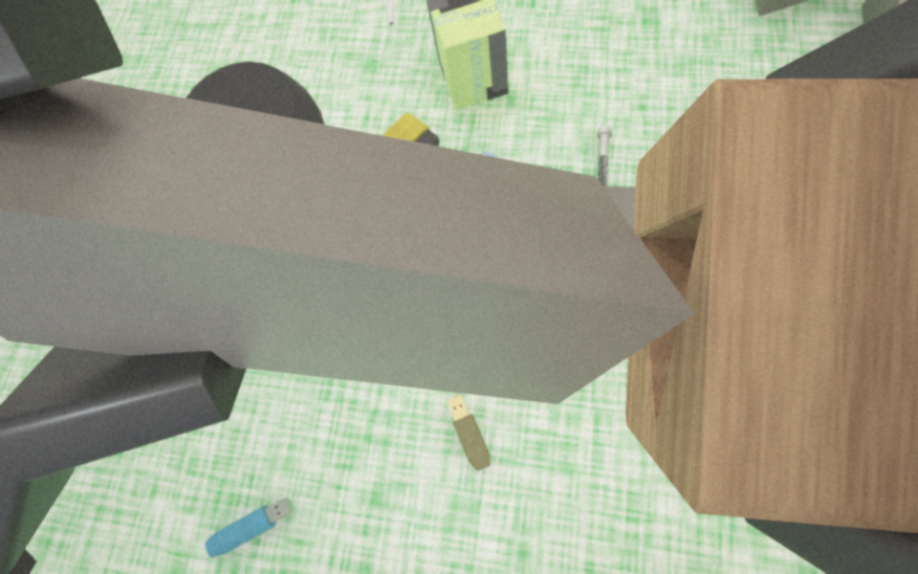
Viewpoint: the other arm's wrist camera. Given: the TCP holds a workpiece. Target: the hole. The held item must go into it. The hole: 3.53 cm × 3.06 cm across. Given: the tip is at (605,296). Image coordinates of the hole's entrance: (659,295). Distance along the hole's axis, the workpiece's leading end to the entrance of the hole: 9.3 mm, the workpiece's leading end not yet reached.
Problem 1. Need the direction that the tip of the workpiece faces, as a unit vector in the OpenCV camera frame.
[0.98, 0.14, 0.17]
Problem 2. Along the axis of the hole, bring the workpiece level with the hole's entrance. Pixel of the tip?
(678,300)
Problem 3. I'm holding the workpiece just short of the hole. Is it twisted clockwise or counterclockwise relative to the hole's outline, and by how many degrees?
Clockwise, 32 degrees.
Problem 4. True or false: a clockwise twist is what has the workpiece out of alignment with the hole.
True
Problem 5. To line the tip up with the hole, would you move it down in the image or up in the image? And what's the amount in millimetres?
0.6 mm up
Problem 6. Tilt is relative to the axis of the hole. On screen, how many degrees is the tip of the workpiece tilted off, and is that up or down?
6°, down
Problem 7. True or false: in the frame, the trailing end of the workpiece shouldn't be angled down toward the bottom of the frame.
False
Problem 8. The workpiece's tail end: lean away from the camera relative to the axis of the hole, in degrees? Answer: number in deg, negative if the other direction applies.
-17
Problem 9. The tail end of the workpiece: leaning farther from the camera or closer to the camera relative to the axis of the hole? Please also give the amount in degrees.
17° closer
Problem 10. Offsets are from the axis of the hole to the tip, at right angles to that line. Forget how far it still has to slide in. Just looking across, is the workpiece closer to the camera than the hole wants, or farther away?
closer
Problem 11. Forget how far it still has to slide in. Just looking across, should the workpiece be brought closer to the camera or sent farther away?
farther away
